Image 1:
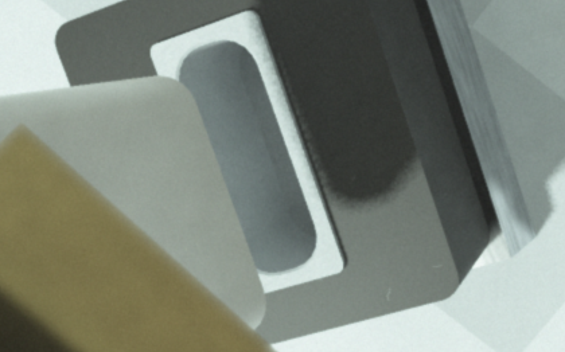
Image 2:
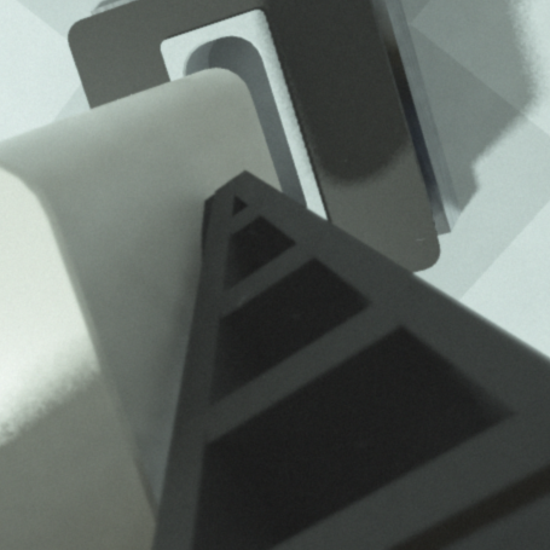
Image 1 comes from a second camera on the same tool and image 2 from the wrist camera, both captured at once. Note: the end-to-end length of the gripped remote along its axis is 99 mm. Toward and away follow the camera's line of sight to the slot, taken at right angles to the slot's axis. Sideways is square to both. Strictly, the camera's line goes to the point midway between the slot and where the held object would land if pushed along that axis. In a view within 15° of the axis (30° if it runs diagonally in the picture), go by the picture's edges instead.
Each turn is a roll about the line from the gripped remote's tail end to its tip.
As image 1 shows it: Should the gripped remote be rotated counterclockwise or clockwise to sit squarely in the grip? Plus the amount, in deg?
Counterclockwise, 19°
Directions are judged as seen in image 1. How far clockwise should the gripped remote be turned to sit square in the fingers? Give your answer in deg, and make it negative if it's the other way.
-19
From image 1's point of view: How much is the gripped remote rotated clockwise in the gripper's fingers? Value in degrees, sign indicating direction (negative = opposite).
19
